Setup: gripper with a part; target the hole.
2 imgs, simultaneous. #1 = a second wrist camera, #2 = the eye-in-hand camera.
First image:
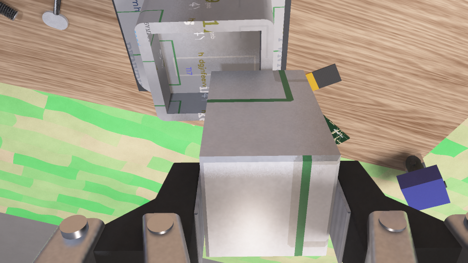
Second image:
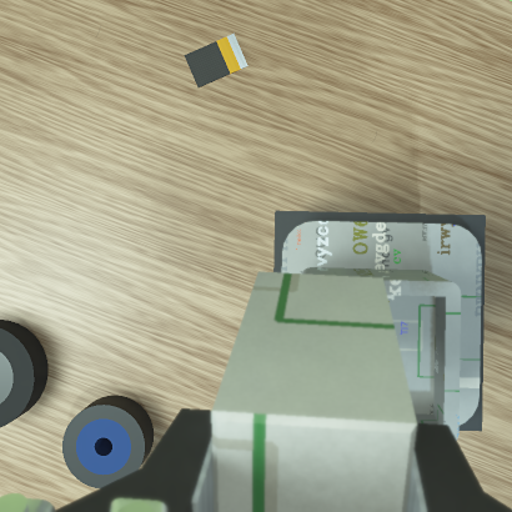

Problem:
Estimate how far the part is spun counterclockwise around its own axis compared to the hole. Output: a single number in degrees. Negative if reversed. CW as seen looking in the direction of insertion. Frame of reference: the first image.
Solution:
-1
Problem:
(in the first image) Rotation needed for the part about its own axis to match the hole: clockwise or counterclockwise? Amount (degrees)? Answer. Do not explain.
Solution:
counterclockwise, 1 degree
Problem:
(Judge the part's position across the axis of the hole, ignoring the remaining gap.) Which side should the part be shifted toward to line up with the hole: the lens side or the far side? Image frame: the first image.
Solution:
the lens side
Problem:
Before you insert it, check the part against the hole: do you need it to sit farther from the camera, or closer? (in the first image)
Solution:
Closer
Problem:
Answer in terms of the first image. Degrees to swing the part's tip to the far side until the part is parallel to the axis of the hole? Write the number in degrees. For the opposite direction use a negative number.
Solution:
-18
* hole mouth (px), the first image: (209, 76)
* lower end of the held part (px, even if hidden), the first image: (256, 110)
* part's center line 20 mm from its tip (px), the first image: (260, 141)
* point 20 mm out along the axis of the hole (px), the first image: (205, 121)
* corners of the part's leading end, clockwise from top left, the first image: (214, 72), (299, 71), (294, 144), (217, 145)
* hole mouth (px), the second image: (377, 361)
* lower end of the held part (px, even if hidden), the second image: (317, 328)
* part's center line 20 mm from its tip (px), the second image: (315, 379)
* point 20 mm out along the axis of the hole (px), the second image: (389, 388)
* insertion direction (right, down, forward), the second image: [0.02, 0.02, 1.00]
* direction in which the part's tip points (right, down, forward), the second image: [0.05, -0.29, 0.95]
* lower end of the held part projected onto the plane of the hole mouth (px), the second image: (317, 322)
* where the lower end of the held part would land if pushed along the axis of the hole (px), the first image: (255, 96)
